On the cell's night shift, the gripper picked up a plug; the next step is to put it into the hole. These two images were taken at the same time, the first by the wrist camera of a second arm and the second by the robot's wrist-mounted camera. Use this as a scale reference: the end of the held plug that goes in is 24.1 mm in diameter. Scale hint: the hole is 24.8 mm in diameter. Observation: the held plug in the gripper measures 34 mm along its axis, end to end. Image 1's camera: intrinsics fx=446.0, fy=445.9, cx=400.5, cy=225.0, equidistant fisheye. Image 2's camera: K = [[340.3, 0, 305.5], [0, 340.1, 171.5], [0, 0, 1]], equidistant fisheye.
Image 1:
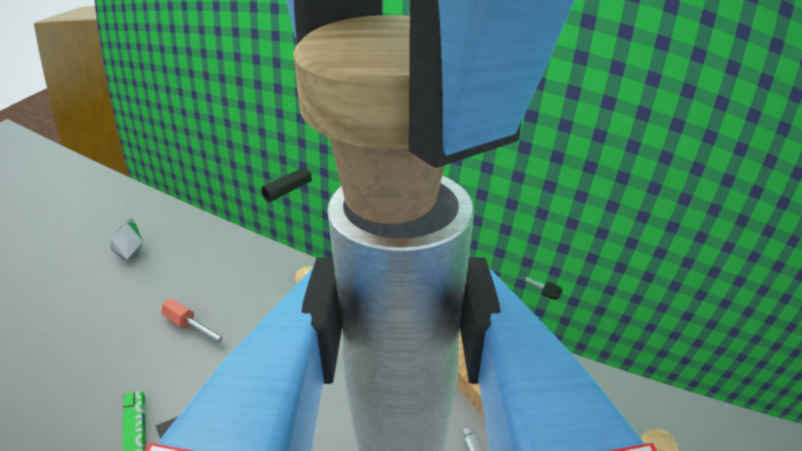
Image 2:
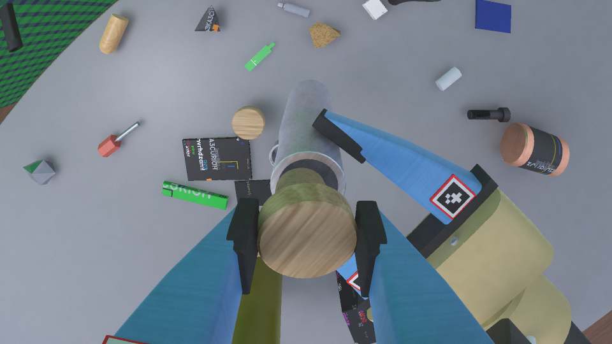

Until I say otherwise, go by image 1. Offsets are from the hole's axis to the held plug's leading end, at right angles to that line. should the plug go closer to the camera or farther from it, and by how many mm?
closer to the camera, 2 mm

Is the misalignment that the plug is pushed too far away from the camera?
Yes

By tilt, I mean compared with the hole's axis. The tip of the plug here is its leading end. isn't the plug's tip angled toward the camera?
no

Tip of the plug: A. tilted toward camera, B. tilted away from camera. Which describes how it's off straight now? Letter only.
B

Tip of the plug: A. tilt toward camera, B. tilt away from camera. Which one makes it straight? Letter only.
A

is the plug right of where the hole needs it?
no

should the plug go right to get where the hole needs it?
yes
